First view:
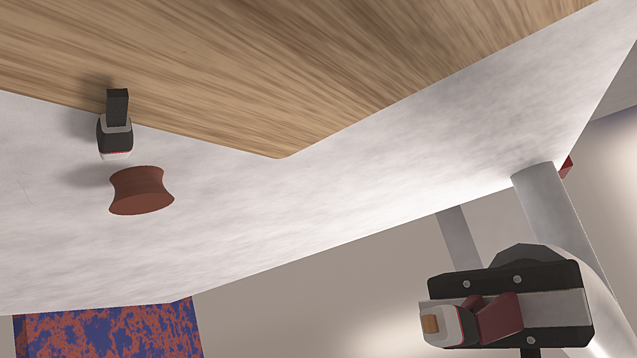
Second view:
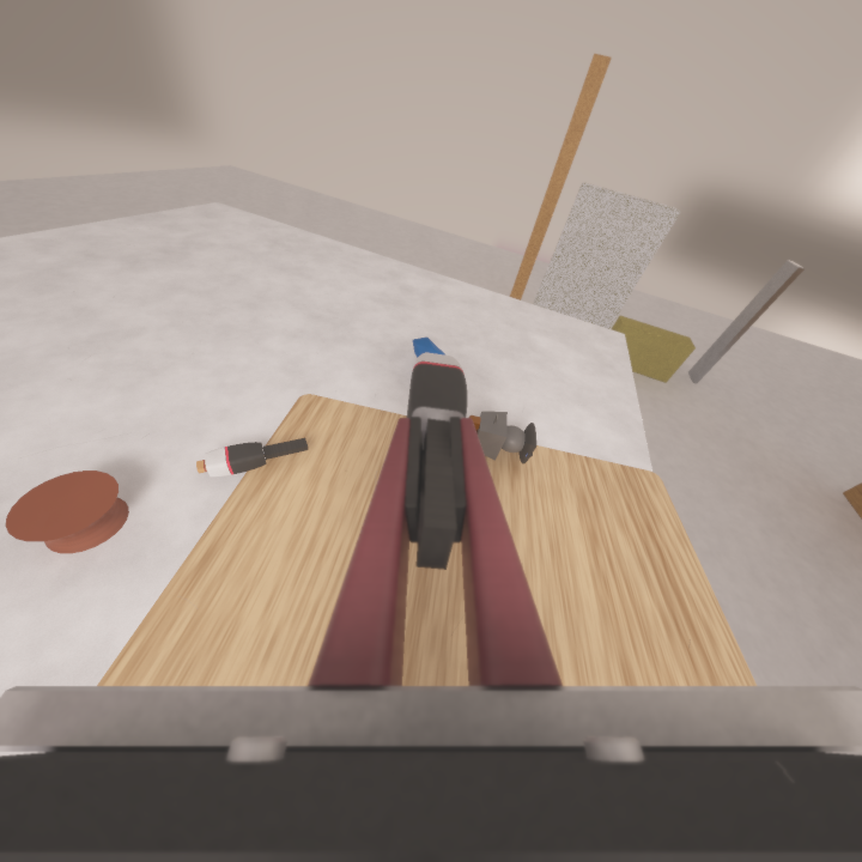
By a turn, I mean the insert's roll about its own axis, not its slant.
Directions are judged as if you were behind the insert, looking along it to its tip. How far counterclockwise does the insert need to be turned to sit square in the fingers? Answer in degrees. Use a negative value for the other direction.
8
